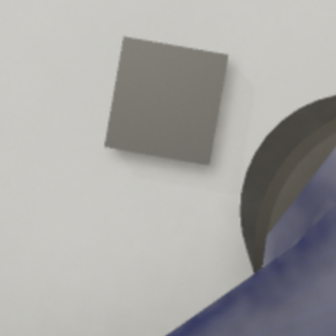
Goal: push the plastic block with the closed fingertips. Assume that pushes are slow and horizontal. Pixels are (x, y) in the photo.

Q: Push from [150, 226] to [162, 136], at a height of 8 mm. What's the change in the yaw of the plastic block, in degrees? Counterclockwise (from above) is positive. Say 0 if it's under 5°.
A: 0

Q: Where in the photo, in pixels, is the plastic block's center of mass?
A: [166, 99]

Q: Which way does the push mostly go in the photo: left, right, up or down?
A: up
